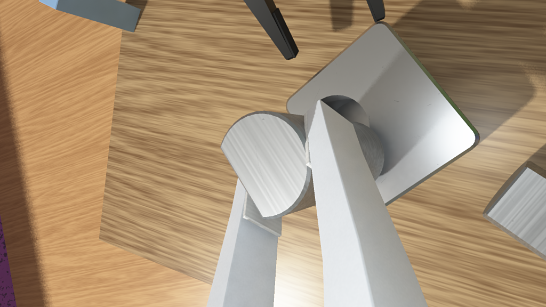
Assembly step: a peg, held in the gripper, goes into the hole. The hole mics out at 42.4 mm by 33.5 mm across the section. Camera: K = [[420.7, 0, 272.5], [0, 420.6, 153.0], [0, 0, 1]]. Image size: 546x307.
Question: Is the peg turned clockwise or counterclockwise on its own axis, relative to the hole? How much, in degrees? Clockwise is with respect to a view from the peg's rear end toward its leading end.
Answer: 0°

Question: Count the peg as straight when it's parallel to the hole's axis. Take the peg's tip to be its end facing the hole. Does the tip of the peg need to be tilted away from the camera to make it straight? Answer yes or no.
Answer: yes

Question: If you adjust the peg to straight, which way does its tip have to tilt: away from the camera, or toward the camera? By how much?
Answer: Away from the camera, 3 degrees

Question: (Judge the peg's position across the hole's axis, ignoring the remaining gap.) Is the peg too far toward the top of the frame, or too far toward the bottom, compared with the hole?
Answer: Too far toward the bottom

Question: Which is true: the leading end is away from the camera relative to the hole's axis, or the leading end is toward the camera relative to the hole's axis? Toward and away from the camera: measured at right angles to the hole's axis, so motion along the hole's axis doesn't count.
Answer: toward

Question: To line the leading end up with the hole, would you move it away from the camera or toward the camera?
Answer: away
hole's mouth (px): (335, 129)
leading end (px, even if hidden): (349, 156)
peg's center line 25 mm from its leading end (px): (333, 158)
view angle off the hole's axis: 18°
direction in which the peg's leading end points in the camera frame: [0.49, -0.03, 0.87]
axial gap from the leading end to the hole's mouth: 11.2 mm
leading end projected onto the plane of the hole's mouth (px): (354, 155)
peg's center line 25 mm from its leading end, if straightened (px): (335, 158)
